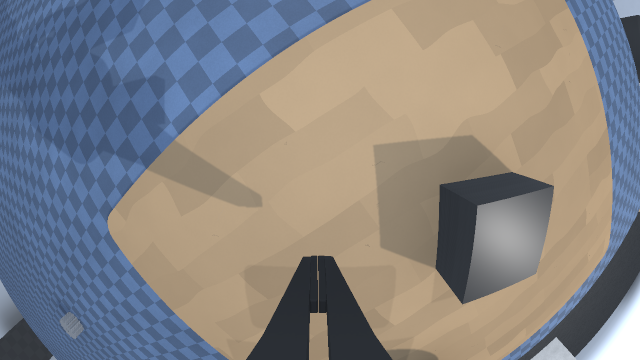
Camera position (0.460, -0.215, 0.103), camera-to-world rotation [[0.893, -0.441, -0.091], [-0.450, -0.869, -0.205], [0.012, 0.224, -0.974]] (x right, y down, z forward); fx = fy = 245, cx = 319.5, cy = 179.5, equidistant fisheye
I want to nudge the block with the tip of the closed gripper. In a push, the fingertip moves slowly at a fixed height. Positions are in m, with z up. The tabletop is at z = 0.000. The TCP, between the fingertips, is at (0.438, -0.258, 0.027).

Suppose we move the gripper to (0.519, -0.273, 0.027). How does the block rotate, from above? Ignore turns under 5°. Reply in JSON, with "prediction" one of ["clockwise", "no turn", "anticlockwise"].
{"prediction": "clockwise"}

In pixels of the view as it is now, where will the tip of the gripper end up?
(506, 195)

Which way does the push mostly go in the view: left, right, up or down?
right

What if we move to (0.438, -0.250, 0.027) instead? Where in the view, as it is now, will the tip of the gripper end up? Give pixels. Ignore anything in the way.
(307, 244)

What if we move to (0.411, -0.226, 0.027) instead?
(210, 218)
